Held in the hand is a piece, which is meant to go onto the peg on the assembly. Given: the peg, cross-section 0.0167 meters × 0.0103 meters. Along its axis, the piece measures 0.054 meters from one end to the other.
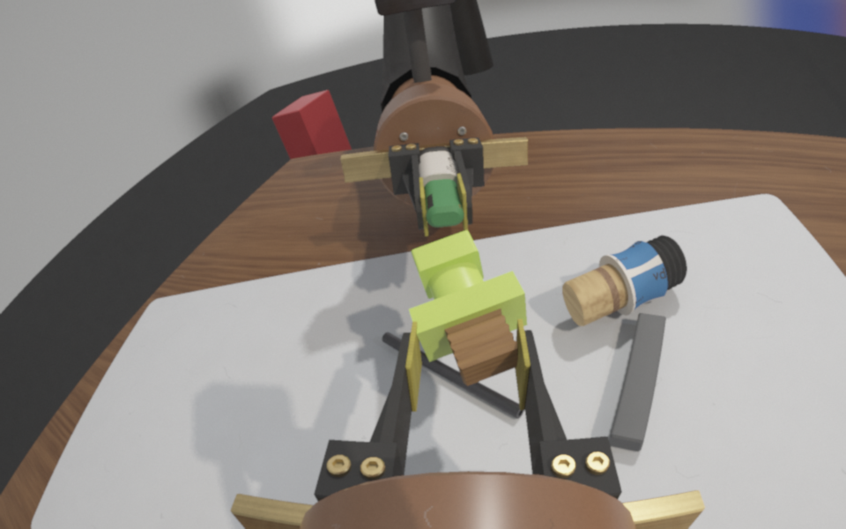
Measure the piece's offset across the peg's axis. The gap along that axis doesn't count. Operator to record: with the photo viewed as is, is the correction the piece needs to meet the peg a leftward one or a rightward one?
Rightward
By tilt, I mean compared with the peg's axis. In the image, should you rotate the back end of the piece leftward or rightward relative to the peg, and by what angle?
Leftward, 11°
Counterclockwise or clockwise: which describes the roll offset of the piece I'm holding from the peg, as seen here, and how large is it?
Counterclockwise, 10°.
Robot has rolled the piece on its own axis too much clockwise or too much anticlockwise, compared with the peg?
anticlockwise
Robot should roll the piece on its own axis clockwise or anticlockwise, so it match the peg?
clockwise
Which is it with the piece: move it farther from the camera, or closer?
Move it closer to the camera, 4 mm.
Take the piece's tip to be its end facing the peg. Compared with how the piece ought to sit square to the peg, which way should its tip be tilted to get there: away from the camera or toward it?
Away from the camera
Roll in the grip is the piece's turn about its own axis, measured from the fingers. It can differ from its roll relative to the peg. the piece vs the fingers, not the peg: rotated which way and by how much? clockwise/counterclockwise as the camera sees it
counterclockwise, 8°
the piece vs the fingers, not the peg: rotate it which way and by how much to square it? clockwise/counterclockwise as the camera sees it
clockwise, 8°
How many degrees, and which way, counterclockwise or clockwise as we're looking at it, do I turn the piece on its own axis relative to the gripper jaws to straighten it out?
8 degrees clockwise
